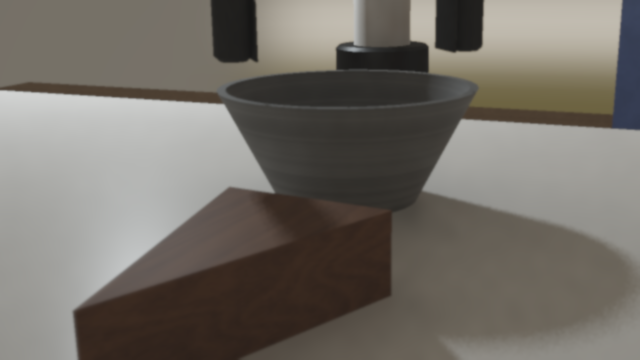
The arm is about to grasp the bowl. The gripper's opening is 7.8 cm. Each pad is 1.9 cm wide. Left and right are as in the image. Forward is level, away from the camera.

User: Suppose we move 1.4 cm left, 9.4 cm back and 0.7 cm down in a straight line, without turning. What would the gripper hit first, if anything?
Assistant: Nothing
